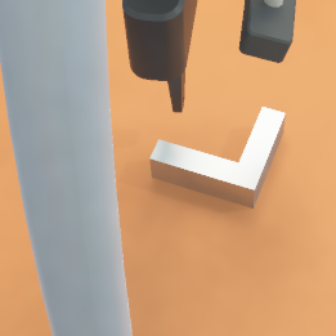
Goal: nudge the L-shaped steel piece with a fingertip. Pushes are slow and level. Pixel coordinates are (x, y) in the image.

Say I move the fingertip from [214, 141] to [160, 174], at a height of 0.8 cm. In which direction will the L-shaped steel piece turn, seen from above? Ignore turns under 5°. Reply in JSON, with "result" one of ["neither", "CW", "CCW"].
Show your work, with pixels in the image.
In the image, it goes mostly left.
The center of mass is at [228, 163].
The push's line passes above the center of mass.
Pushing left, above the center of mass, turns it counterclockwise.
Answer: {"result": "CCW"}
